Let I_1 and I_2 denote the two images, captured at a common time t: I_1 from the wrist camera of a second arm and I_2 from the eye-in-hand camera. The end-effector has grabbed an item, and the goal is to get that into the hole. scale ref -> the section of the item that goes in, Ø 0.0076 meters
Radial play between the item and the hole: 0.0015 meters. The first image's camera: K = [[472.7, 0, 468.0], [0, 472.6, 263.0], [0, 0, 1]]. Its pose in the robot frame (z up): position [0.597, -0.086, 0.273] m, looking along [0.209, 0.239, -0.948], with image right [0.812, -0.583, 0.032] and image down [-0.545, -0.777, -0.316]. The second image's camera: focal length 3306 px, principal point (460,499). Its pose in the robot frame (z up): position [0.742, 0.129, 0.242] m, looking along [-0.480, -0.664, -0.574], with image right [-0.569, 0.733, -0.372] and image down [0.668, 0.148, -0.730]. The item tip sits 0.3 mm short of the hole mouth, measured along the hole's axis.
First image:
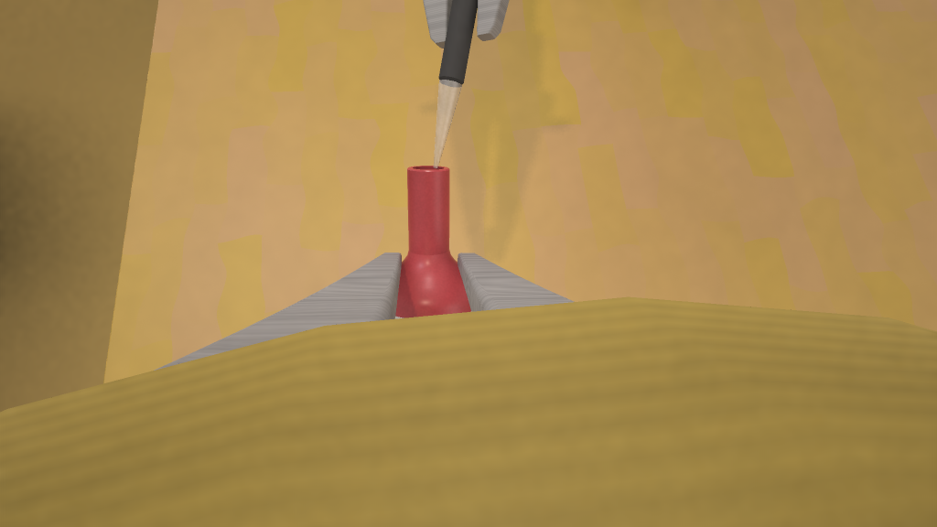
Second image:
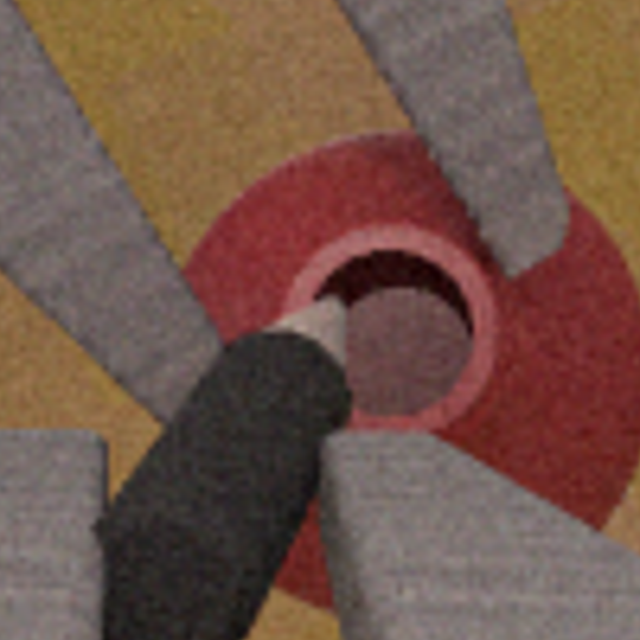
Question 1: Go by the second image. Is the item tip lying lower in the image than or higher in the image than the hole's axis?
higher
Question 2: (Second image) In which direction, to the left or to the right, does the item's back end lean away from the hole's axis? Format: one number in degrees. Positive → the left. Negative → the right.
4
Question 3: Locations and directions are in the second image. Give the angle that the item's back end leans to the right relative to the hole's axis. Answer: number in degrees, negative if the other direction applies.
-4
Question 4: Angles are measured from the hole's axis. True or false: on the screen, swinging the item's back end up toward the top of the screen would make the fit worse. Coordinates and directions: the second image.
False
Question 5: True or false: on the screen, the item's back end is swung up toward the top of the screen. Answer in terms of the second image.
False
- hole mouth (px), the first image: (428,167)
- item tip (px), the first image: (435,168)
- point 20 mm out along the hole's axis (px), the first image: (428,105)
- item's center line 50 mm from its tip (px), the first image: (463,13)
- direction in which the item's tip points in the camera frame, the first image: [-0.19, 0.98, 0.10]
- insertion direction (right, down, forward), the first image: [-0.02, 0.95, 0.31]
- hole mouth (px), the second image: (389,333)
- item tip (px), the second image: (332,308)
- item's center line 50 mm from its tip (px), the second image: (221,494)
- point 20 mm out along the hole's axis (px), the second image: (379,307)
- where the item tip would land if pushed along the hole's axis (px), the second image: (332,308)
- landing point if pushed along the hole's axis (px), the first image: (435,169)
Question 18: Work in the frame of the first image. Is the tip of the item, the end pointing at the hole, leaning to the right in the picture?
No
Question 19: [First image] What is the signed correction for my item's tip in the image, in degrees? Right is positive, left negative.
11°
